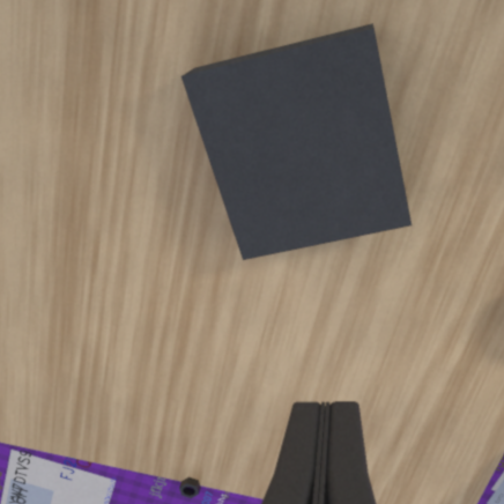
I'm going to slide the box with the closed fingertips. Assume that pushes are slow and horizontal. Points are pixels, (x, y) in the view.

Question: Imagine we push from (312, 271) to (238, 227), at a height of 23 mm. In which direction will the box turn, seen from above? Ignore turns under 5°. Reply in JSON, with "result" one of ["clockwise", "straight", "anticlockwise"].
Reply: {"result": "clockwise"}
